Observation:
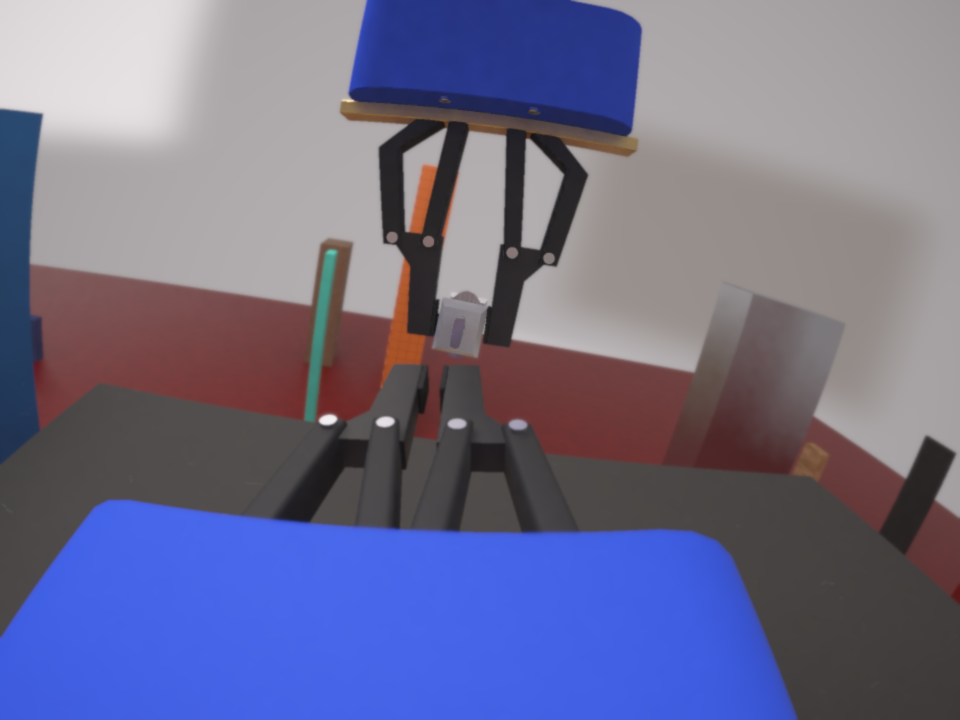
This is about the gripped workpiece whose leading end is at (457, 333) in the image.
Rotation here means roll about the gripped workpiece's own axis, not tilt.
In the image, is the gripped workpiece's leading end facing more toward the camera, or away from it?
toward
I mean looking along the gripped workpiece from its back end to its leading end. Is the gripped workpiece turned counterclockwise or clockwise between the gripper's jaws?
counterclockwise
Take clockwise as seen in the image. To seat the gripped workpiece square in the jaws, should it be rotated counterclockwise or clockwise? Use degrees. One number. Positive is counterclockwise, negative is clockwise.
+4
